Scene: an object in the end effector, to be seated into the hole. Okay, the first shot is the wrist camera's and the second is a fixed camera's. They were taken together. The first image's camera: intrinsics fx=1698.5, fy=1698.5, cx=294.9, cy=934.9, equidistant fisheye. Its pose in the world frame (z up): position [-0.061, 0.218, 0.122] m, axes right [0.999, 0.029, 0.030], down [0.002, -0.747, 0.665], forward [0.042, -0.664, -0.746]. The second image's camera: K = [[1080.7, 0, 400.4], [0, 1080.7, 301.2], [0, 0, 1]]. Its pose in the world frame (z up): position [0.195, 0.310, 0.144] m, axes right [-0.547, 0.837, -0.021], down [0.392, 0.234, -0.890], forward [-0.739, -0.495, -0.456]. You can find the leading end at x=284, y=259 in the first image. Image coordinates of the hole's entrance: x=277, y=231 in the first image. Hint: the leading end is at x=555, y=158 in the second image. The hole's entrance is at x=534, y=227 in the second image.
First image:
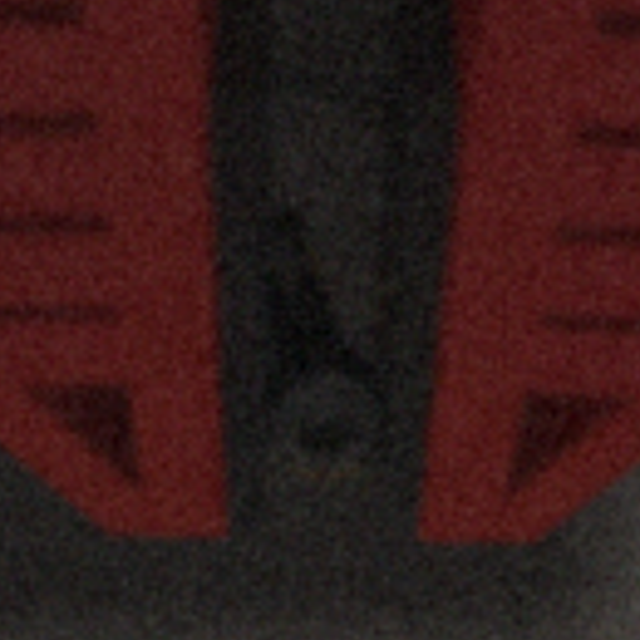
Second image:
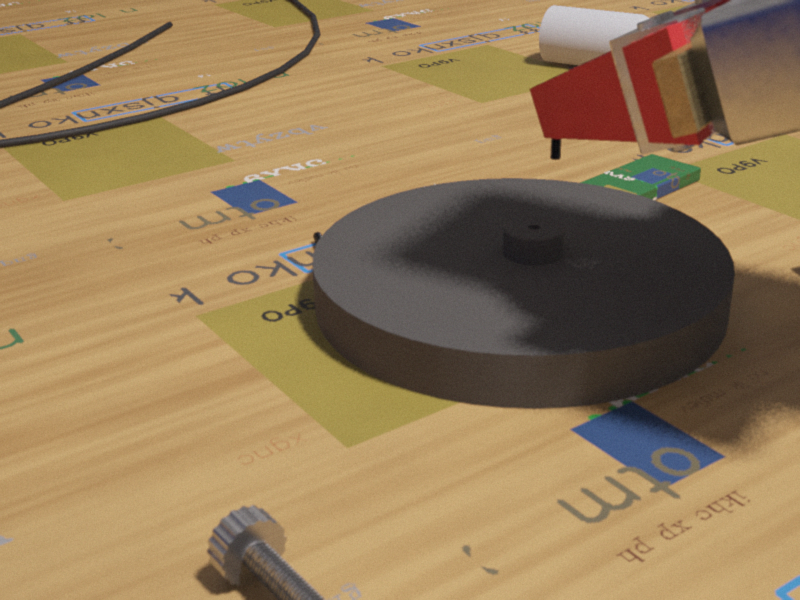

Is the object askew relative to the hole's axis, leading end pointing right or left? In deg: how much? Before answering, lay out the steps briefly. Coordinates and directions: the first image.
Leading end at x=284, y=259
20 mm back along its center line: x=326, y=422
If it were straight, that would be at x=297, y=431
The difference has a component of 29.4 px right
At about 27.04 px/mm, that's 29.4 / 27.04 = 1.1 mm
Its tail end leans asin(1.1 / 20) = 3° that way, so its leading end points left
So: Left, 3 deg
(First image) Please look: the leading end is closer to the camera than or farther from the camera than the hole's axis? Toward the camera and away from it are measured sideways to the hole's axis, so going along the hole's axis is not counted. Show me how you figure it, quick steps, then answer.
The first image: leading end at x=284, y=259, hole at x=277, y=231
The second image: leading end at x=555, y=158, hole at x=534, y=227
Let g be the gap along the axis, d the offset away from the first image's camera, and s the offset to the right in the first image
s ≈ 0.3 mm
In the first image it looks 1.4 mm out along the axis: 0.31 g + 0.95 d = 1.4
In the second image it looks 18.7 mm out along the axis: 0.92 g + 0.14 d - 0.37 s = 18.7
Solving: g = 21.3 mm, d = -5.5 mm
So: Closer
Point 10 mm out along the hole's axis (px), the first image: x=281, y=286
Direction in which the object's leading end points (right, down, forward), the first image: [-0.08, -0.65, 0.76]
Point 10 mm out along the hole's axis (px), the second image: x=535, y=193
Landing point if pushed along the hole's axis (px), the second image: x=552, y=230
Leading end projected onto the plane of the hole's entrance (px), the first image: x=275, y=145
